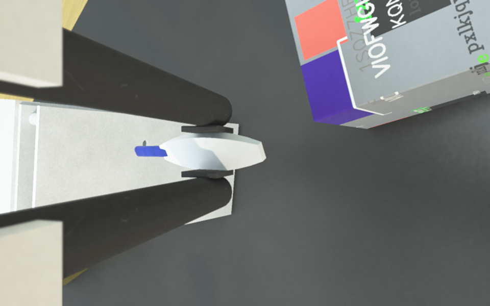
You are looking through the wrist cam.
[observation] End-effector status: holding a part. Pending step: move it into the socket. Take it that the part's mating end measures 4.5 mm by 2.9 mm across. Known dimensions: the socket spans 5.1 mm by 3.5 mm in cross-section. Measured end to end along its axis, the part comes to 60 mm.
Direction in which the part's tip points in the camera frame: [-0.80, 0.00, 0.60]

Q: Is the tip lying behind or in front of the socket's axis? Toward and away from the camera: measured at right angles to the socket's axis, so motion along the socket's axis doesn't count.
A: In front
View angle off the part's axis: 36.9°
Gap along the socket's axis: 22.6 mm

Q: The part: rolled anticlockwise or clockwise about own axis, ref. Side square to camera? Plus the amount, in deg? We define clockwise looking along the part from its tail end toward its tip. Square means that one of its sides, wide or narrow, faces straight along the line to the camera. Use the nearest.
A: Unclear from this view: somewhere between 10.0° anticlockwise and 42.0° anticlockwise. I'd look again from closer, or from another side.

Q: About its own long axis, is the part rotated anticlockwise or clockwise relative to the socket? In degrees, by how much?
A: Can't tell exactly from this view: somewhere between 19.0° anticlockwise and 51.0° anticlockwise. I'd look again from closer, or from another side.

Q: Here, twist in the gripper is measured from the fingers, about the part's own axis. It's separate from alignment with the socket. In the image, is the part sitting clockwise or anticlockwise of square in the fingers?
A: anticlockwise

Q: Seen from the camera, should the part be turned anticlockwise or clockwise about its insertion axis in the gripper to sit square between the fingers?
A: Clockwise
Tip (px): (138, 151)
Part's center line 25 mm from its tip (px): (181, 151)
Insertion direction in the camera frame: [-0.80, -0.11, 0.60]

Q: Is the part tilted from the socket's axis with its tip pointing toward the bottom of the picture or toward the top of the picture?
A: Down
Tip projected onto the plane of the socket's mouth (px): (105, 145)
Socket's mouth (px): (145, 145)

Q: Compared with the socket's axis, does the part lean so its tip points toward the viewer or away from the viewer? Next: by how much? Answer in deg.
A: 1.1° away
